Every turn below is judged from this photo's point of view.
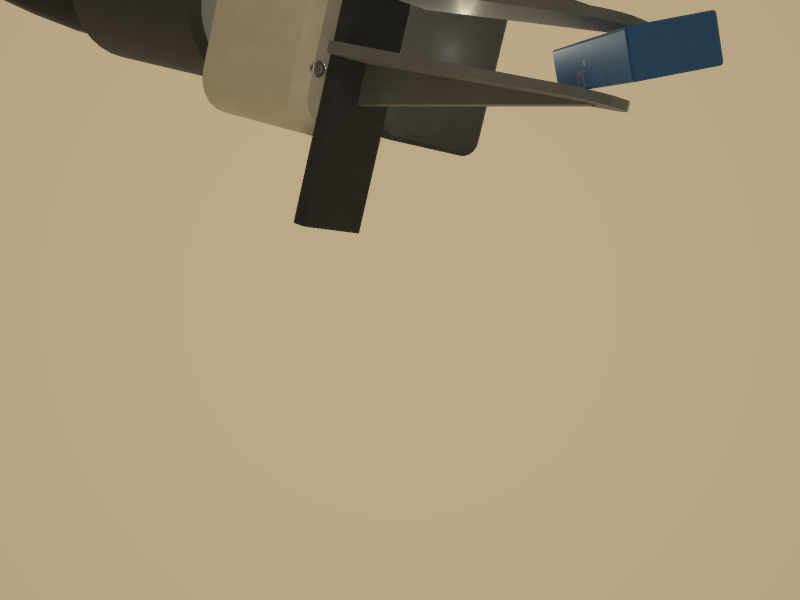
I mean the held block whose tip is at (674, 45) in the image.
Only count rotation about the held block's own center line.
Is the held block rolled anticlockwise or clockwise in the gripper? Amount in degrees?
24 degrees anticlockwise
